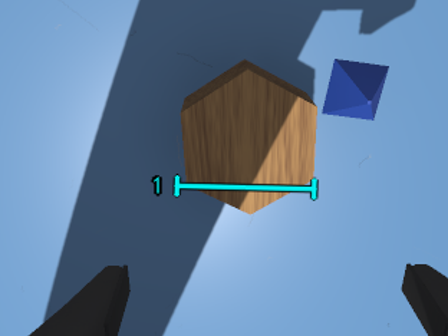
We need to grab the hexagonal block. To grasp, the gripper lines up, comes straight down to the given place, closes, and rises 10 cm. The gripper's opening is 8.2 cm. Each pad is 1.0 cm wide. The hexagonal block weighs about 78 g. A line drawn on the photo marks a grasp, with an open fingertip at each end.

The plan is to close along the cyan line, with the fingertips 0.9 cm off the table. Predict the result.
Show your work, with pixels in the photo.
Open fingertips: (177, 185) and (314, 189)
Way in: clear.
The fingers overlap it by 2.4 cm from their tips.
They meet a corner or a slope.
That's too steep for friction to hold.
Answer: It slips out as the fingers close.
